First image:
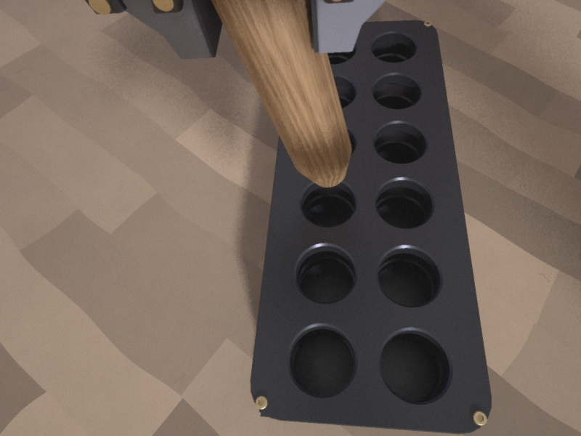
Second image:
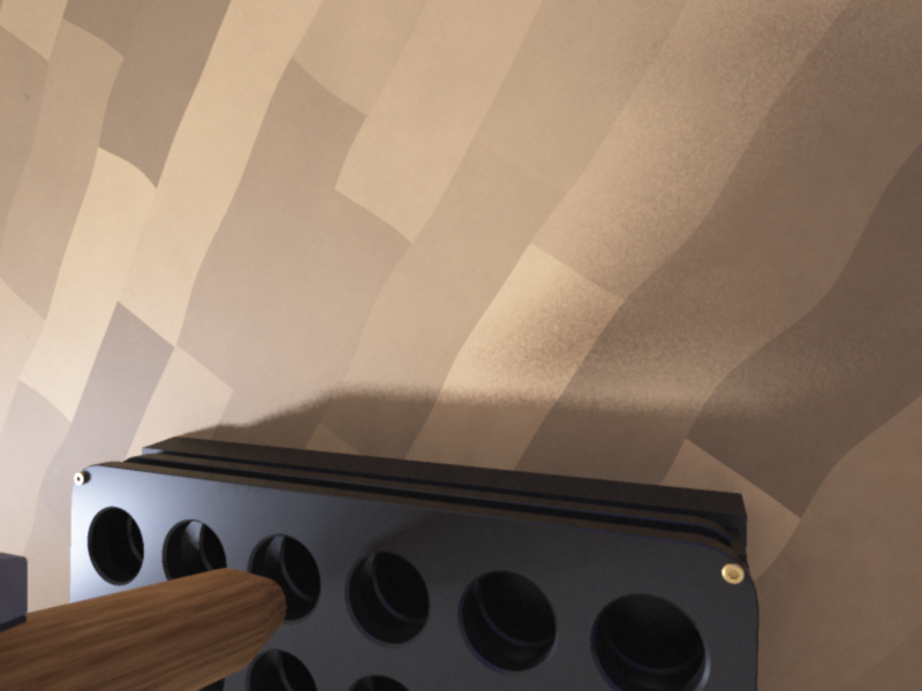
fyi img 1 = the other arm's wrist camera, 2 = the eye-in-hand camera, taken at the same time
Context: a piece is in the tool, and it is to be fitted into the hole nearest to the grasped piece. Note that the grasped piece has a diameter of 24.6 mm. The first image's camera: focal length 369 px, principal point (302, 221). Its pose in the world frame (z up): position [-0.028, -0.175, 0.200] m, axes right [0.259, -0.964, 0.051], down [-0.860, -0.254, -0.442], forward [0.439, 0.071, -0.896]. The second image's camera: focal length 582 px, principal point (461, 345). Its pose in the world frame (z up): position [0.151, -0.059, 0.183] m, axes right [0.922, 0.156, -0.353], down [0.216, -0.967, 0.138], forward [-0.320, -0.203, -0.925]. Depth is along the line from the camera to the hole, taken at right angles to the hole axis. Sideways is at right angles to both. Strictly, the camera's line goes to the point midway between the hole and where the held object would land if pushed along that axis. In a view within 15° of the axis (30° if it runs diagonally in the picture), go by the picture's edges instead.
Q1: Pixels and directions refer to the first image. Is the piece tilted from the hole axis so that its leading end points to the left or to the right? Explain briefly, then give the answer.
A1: Leading end at (329, 173)
50 mm back along its center line: (296, 86)
If it were straight, that would be at (325, 84)
The difference has a component of 29.6 px to the left
At about 3.09 px/mm, that's 29.6 / 3.09 = 9.6 mm
Its tail end leans asin(9.6 / 50) = 11° that way, so its leading end points to the right
So: right

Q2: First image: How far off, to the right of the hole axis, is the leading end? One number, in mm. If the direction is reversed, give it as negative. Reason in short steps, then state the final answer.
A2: Leading end at (329, 173), hole at (328, 201)
Gap along the axis ≈ 15.6 mm
Pushed straight in, it lands at (330, 191)
Its miss has a component of 2.5 px to the right
Scale that way ≈ 2.11 px/mm
Offset = 2.5 / 2.11 = 1.2 mm
So: +1.2

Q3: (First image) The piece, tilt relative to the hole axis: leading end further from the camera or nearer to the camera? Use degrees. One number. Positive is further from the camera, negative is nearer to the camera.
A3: -2

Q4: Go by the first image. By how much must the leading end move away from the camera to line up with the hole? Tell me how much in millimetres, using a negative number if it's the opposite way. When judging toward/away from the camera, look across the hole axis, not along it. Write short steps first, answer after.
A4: The first image: leading end at (329, 173), hole at (328, 201)
The second image: leading end at (263, 606), hole at (283, 579)
Let g be the gap along the axis, d the offset away from the first image's camera, and s the offset to the right in the first image
s ≈ 1.2 mm
In the first image it looks 12.4 mm out along the axis: 0.5 g + 0.87 d - 0.01 s = 12.4
In the second image it looks 7.5 mm out along the axis: 0.67 g - 0.64 d + 0.36 s = 7.5
Solving: g = 15.6 mm, d = 5.3 mm
So: -5.3
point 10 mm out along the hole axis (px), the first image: (327, 190)
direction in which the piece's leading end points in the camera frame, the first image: [0.28, 0.46, 0.85]
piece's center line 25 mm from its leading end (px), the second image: (194, 630)
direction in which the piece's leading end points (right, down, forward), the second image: [0.33, 0.19, 0.92]
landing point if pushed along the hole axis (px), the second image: (298, 584)

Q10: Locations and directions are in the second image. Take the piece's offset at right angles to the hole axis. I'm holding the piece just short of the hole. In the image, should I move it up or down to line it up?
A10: up

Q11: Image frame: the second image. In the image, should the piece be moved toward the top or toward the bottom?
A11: Top
